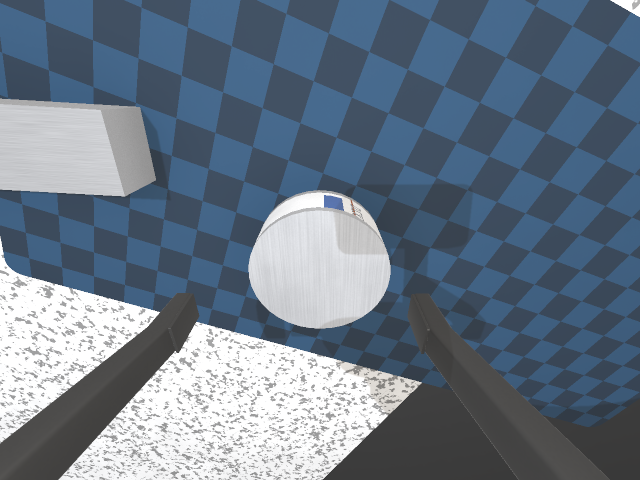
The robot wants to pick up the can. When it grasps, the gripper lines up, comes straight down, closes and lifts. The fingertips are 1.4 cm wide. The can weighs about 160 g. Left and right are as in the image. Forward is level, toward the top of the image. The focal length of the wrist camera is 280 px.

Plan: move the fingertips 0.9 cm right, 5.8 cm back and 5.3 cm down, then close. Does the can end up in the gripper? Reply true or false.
false

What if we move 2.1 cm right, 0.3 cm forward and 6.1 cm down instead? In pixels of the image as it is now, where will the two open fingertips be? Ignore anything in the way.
(265, 238) and (416, 238)

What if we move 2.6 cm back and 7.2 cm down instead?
(243, 266) and (377, 267)
